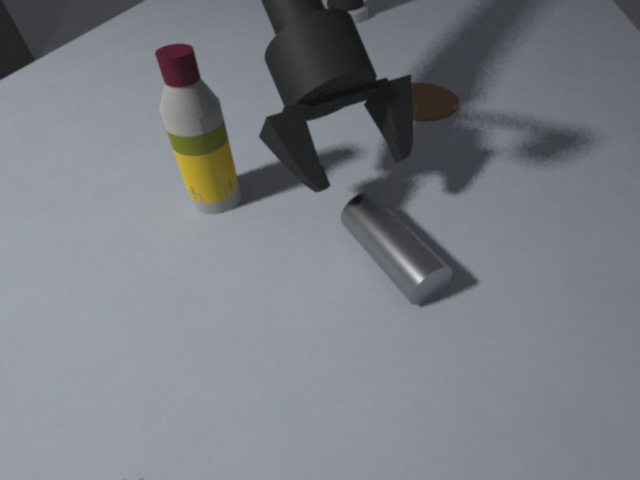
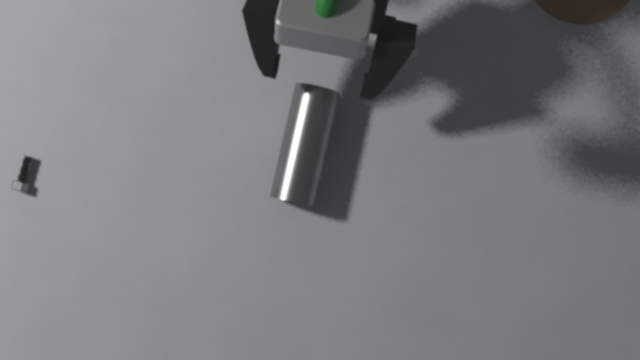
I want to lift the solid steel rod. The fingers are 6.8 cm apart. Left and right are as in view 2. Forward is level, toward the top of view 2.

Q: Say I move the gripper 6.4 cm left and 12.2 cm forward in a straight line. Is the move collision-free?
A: No
